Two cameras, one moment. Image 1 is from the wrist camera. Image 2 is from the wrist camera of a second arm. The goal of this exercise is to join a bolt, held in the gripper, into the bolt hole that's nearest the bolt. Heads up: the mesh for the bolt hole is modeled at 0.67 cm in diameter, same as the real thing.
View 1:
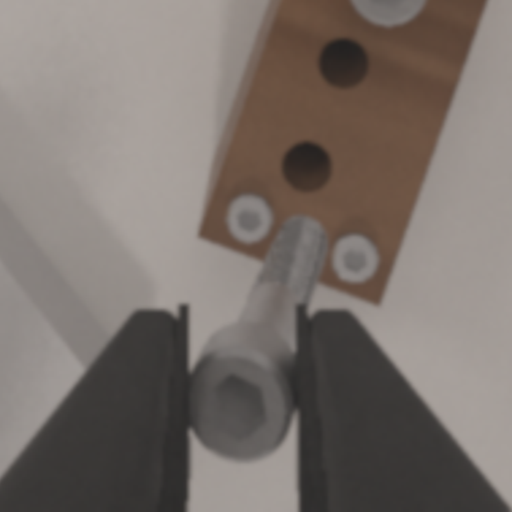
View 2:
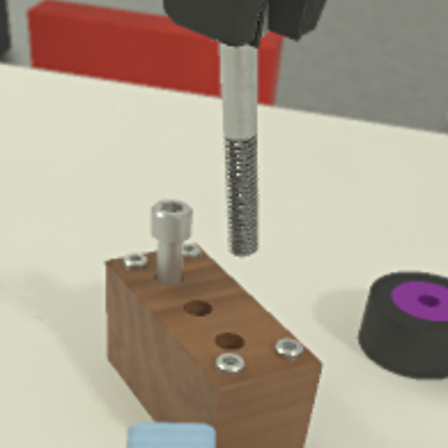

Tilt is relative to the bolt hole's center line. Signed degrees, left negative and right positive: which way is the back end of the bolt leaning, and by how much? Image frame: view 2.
-8°
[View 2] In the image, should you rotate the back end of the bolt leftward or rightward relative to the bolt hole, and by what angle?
Rightward, 8°
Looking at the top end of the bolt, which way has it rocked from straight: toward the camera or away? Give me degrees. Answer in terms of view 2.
Toward the camera, 4°
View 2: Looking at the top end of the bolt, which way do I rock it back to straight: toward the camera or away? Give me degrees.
Away from the camera, 4°
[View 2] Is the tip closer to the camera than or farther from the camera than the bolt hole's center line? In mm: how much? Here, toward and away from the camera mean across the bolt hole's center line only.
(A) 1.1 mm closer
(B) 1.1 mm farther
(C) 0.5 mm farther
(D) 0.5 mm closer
A
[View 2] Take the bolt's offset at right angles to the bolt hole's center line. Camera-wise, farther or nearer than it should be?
Nearer
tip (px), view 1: (302, 241)
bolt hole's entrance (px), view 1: (307, 166)
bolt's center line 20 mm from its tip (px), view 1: (276, 308)
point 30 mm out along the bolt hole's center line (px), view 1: (308, 265)
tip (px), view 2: (243, 249)
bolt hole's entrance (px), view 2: (229, 341)
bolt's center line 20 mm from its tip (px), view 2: (240, 139)
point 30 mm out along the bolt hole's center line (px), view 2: (246, 199)
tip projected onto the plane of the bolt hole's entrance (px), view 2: (232, 344)
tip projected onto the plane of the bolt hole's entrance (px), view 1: (302, 175)
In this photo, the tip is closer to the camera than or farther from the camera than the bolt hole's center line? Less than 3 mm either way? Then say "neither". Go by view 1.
neither
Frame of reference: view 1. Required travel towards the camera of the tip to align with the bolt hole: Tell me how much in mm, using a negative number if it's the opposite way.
1.1
